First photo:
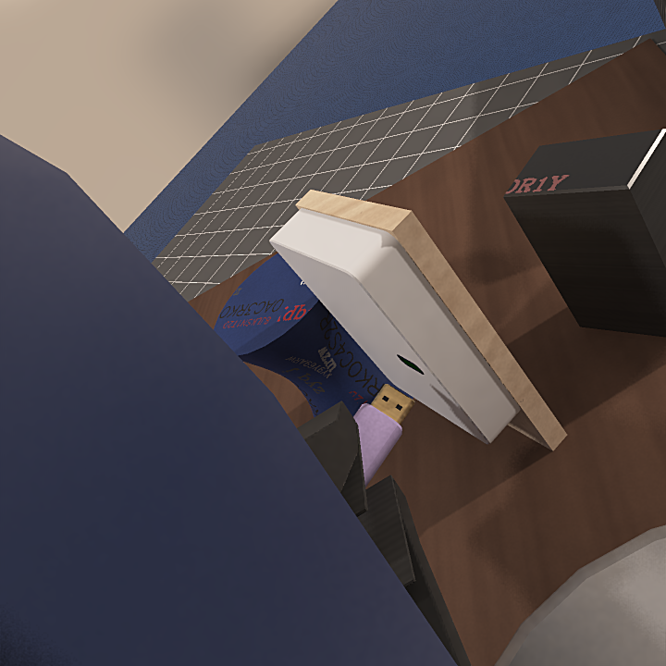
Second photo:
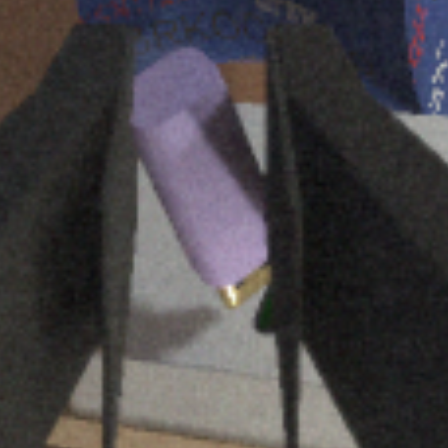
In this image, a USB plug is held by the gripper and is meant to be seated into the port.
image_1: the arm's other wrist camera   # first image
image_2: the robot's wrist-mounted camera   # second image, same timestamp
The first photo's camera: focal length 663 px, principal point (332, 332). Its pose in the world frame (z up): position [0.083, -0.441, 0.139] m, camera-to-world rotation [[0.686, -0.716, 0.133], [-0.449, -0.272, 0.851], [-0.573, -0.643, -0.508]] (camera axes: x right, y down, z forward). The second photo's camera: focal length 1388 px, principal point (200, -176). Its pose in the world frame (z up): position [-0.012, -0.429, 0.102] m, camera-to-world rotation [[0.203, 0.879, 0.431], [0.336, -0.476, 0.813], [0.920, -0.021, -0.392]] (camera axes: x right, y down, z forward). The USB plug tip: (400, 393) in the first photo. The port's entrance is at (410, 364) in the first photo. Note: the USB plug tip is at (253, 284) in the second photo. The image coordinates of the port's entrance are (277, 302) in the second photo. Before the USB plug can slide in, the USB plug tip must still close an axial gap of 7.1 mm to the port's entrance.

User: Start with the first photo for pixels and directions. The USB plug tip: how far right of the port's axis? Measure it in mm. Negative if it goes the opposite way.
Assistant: 2.9
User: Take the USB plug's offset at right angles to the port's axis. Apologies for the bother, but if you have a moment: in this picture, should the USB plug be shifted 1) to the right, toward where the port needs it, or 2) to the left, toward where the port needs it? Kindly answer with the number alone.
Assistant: 2
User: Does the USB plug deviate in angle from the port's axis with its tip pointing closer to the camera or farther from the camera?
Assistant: Farther
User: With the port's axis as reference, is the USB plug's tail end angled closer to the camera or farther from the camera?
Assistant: Closer
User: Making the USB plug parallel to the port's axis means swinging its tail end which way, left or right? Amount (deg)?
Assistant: Left, 7.5°
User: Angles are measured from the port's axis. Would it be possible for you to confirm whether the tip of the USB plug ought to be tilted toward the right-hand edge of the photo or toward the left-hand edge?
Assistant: It ought to be tilted toward the right-hand edge.
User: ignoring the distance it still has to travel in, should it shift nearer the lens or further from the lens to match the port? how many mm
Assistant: further from the lens, 3.2 mm
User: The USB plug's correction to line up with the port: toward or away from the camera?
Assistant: Away
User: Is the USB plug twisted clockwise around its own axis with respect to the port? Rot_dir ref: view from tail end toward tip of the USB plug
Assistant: Yes
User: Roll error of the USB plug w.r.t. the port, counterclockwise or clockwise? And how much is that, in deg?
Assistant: Clockwise, 39.2°
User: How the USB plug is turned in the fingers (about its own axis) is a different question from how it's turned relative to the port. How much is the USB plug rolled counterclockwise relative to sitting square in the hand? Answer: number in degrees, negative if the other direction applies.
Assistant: 33.1
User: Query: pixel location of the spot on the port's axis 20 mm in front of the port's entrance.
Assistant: (352, 426)
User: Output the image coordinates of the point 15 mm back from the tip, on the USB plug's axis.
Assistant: (363, 446)
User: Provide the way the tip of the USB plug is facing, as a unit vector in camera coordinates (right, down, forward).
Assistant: [0.58, -0.77, 0.27]
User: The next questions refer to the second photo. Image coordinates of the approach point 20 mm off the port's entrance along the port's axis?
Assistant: (246, 172)
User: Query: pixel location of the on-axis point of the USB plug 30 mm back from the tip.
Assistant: (177, 110)
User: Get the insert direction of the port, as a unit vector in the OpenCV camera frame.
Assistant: [0.20, 0.88, 0.43]
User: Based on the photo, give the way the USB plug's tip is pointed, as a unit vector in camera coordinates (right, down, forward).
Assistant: [0.28, 0.78, 0.56]
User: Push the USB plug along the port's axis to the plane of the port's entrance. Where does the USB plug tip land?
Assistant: (265, 329)
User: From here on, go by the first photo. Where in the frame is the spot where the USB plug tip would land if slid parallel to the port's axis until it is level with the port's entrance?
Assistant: (421, 370)
